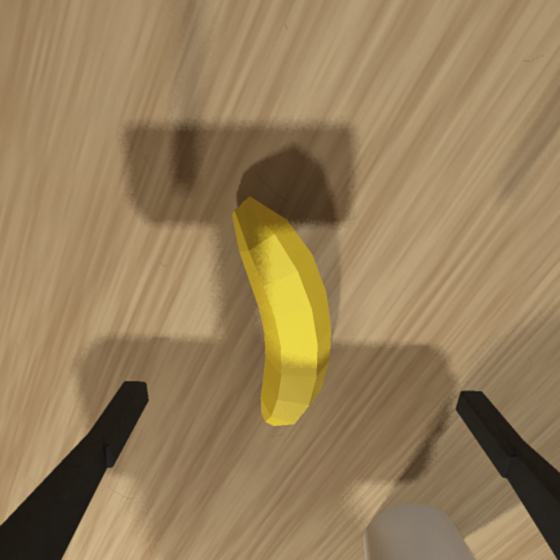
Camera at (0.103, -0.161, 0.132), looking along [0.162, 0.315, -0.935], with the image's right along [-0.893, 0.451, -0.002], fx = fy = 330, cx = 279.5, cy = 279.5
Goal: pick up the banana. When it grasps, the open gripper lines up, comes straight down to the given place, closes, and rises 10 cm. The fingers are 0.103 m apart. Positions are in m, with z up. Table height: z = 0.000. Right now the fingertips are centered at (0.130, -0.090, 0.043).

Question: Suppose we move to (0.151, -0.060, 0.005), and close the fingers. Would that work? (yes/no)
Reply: yes

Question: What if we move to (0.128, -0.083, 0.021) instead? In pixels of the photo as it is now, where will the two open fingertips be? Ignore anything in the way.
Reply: (183, 365) and (439, 373)

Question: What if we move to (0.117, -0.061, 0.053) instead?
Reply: (223, 463) and (537, 471)

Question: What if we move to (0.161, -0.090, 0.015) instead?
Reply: (112, 374) and (355, 381)
